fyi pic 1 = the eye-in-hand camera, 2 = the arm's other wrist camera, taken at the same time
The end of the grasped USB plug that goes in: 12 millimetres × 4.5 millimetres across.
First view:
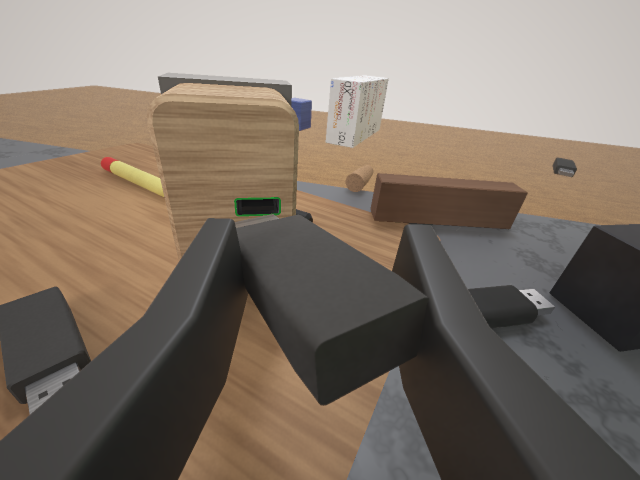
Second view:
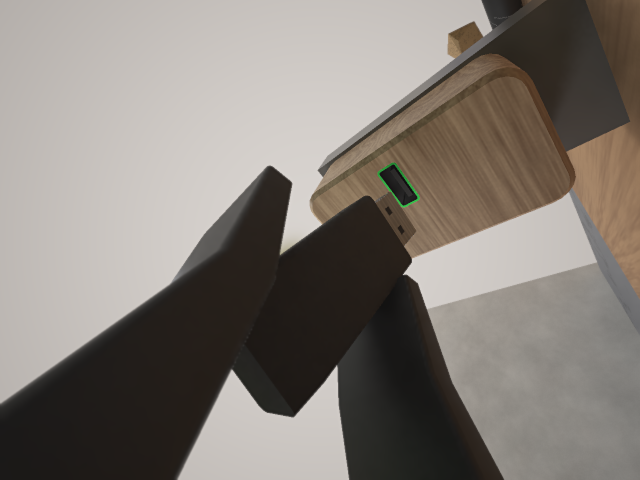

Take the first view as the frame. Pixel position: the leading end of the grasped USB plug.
(253, 226)
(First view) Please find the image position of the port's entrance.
(258, 206)
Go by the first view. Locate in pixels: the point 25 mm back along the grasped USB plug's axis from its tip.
(290, 263)
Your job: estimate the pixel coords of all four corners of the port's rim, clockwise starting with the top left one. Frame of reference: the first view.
(236, 199), (279, 198), (279, 213), (237, 214)
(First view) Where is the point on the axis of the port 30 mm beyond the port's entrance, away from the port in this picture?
(264, 268)
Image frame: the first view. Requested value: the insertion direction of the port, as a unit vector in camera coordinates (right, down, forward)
[-0.22, -0.54, 0.81]
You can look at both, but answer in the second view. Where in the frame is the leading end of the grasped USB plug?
(397, 214)
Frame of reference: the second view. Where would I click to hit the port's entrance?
(398, 185)
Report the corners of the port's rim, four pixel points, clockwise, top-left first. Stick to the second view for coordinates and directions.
(378, 173), (393, 163), (418, 198), (403, 206)
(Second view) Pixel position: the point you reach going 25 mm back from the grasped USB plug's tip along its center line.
(345, 264)
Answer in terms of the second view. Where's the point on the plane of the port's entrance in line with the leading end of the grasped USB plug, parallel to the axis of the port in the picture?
(400, 191)
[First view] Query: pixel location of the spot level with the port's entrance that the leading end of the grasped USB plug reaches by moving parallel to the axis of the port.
(251, 205)
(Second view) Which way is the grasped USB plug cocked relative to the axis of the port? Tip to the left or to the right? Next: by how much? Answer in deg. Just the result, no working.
19° right
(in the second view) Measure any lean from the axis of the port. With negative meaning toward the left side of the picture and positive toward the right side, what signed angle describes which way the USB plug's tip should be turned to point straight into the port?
-19°
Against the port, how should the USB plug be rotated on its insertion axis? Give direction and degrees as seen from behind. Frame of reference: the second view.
Clockwise 4°
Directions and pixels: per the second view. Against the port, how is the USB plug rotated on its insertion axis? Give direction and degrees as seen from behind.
Anticlockwise 4°
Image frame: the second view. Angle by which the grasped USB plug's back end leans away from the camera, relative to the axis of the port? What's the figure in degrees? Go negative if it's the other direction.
-5
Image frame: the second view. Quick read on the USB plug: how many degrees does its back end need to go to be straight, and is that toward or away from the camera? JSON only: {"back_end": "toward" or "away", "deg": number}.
{"back_end": "away", "deg": 5}
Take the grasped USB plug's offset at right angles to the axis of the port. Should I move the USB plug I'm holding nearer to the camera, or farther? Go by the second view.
I should move it nearer.
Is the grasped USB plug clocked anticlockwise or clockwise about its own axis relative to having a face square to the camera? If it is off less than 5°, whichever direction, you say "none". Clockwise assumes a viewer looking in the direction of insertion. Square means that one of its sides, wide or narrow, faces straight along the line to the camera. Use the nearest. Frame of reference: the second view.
clockwise
